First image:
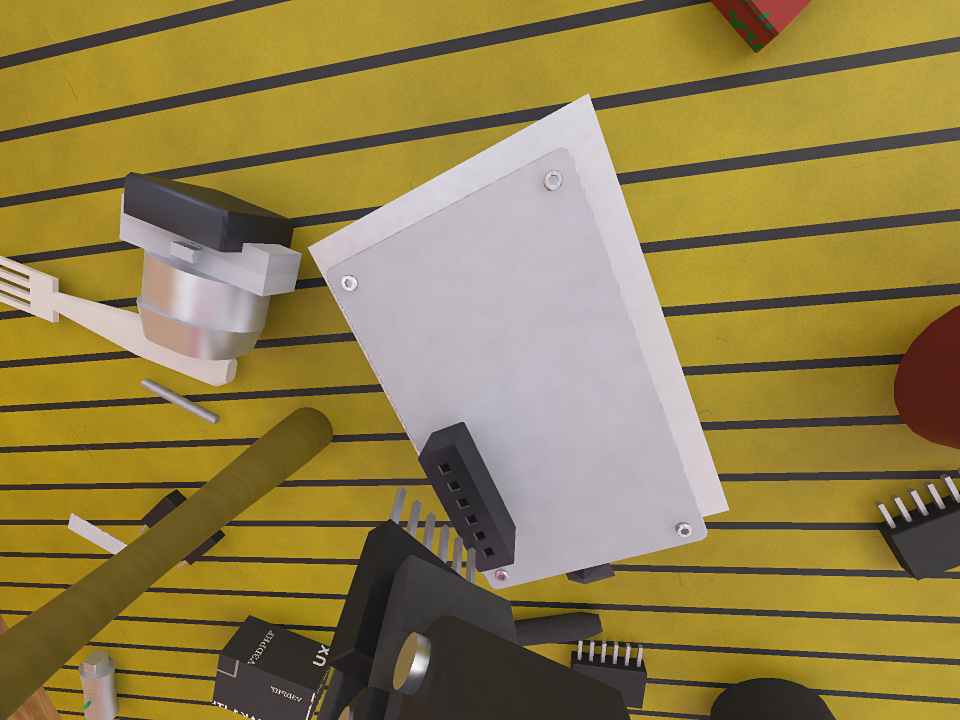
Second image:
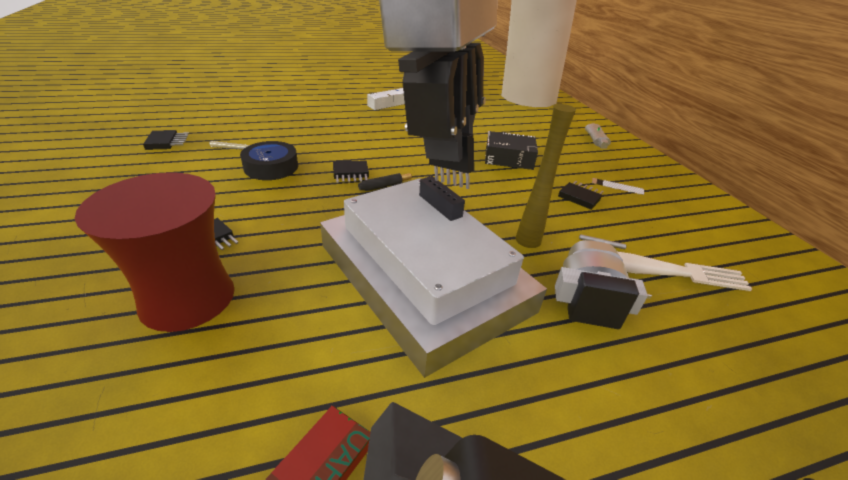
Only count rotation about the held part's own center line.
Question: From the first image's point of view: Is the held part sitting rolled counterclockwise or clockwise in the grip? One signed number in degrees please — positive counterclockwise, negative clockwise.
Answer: -18

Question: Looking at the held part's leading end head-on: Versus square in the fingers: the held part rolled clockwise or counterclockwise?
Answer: Counterclockwise

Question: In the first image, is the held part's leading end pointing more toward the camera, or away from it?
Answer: Away
